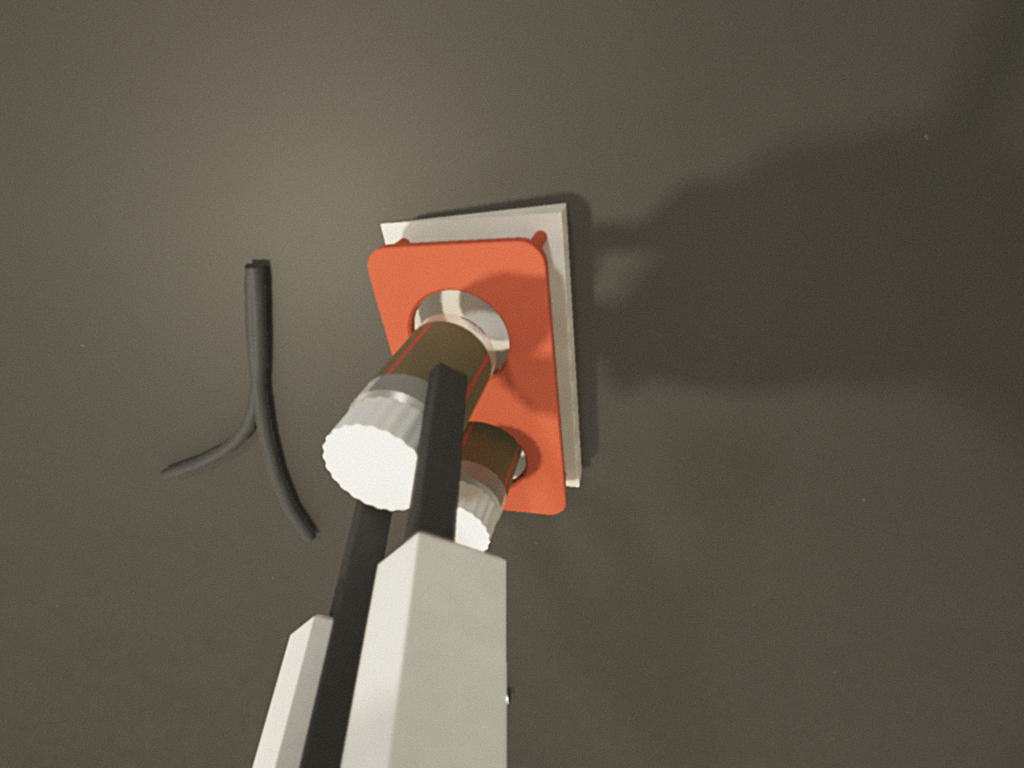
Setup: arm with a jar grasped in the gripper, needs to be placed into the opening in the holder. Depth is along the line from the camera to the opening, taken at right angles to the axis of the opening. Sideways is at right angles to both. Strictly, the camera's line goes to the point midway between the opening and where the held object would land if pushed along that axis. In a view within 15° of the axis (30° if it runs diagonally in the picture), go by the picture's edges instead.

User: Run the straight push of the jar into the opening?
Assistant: Yes. It's lined up and straight, so slide it straight in.
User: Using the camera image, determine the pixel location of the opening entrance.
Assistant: (458, 339)
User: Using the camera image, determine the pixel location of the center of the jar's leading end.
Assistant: (455, 350)
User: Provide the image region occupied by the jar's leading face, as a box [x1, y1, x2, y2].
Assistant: [420, 316, 491, 382]
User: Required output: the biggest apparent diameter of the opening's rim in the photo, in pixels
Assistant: 104 px
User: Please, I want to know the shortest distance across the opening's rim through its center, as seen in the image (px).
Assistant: 84 px
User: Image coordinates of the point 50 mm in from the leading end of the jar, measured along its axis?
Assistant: (397, 438)
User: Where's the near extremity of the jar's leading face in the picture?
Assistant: (473, 324)
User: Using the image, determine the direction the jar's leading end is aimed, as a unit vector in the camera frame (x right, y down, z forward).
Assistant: [0.24, -0.55, 0.80]
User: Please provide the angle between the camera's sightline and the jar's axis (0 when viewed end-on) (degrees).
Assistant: 36°
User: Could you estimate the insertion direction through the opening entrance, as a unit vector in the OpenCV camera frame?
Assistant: [0.24, -0.55, 0.80]
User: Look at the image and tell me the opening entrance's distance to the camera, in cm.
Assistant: 18.4 cm
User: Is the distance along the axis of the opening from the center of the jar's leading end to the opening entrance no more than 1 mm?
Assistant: no
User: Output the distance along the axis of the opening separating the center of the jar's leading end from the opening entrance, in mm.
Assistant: 7.0 mm
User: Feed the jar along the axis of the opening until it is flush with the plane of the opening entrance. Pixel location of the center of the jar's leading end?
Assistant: (461, 341)
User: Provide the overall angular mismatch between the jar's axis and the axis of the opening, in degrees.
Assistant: 0°
